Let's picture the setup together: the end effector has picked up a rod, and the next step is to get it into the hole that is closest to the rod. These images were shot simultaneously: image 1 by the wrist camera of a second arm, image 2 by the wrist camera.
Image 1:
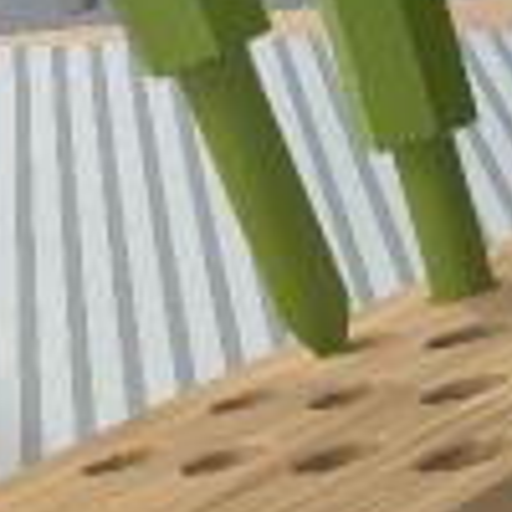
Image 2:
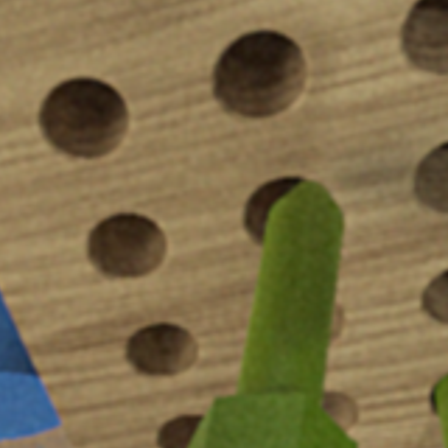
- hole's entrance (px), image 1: [352, 392]
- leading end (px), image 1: [332, 350]
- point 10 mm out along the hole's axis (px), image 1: [331, 320]
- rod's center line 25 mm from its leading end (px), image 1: [261, 181]
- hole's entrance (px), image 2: [287, 215]
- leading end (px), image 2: [310, 194]
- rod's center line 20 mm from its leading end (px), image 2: [294, 298]
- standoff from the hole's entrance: 4.8 mm
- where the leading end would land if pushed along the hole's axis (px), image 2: [309, 173]
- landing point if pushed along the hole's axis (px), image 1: [342, 384]
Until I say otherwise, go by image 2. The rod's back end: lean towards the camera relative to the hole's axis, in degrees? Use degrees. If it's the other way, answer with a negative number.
-1
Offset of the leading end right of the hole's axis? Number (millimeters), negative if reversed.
+3.4
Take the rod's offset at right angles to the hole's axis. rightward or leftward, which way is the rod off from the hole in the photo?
rightward
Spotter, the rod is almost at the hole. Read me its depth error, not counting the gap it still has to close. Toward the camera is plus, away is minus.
+6.1 mm
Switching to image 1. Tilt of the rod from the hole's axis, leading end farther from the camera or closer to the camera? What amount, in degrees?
6° farther
